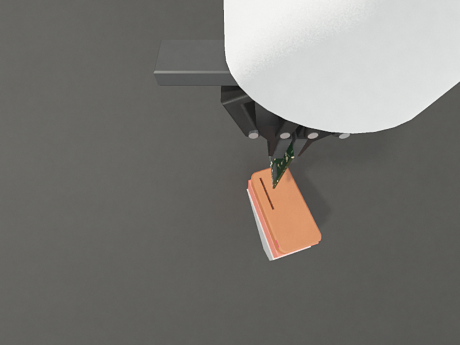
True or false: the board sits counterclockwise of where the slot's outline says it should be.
False.

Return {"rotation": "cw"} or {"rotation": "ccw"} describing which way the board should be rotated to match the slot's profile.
{"rotation": "ccw"}

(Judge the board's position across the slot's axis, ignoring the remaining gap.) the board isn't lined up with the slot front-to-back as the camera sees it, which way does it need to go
forward, toward the camera
